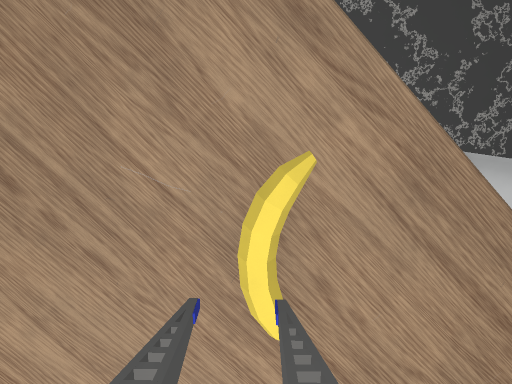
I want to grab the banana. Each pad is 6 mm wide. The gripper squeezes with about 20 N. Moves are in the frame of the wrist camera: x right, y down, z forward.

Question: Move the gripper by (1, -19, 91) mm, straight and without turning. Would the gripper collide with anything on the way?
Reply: Yes

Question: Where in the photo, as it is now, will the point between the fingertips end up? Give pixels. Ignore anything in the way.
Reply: (244, 241)

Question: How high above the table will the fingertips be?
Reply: -3 mm

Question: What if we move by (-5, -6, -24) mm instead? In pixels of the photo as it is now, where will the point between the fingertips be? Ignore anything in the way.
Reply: (222, 309)
